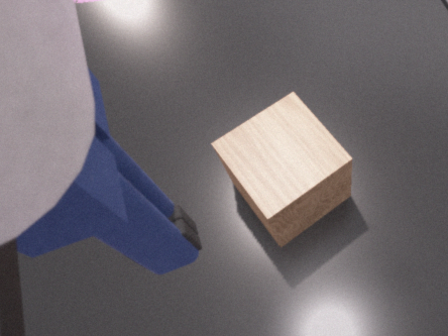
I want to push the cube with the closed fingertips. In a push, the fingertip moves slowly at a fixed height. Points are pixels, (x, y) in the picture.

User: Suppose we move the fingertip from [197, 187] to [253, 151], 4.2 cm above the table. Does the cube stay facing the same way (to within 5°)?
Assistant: No.

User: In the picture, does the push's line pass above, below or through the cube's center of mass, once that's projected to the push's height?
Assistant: Above it

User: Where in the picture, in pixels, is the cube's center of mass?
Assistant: [286, 171]
